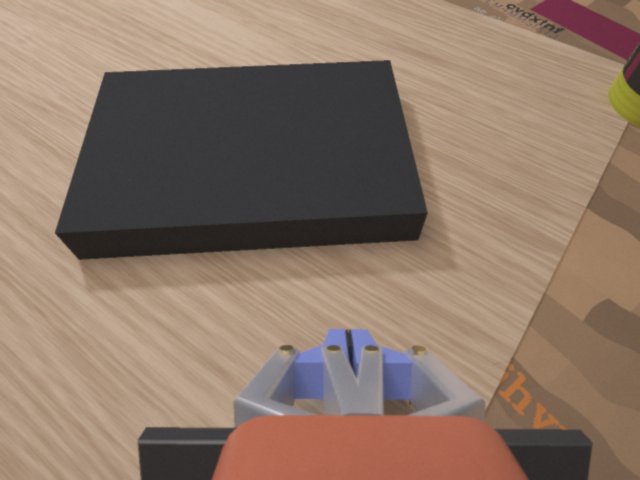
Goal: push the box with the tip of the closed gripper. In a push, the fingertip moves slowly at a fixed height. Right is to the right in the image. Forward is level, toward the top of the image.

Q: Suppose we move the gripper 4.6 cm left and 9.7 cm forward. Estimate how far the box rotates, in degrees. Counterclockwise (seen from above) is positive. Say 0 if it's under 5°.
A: 0

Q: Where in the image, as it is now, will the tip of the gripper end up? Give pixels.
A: [248, 155]

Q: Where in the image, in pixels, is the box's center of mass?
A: [249, 150]

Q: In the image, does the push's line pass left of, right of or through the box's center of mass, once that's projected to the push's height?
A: Through it
